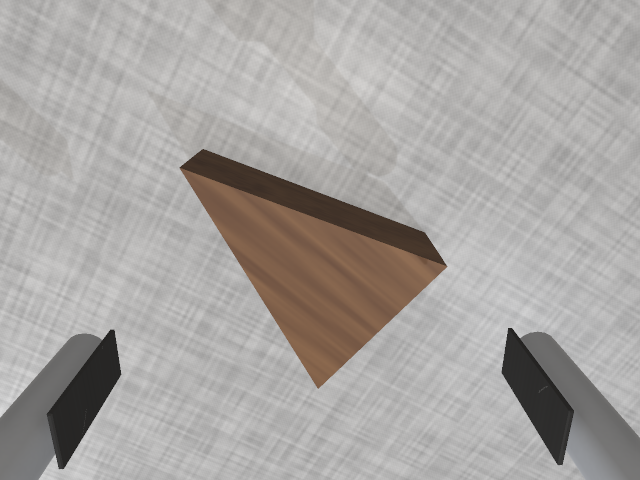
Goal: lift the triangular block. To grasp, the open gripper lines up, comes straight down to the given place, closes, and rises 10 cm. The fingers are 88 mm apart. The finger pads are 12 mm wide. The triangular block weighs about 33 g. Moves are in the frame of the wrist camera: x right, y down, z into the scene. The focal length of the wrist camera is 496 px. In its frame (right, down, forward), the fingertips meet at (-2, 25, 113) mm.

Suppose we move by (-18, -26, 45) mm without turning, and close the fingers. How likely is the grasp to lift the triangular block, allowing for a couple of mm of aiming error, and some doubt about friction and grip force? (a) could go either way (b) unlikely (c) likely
b

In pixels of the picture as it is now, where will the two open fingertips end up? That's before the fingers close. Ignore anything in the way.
(120, 236) and (397, 236)
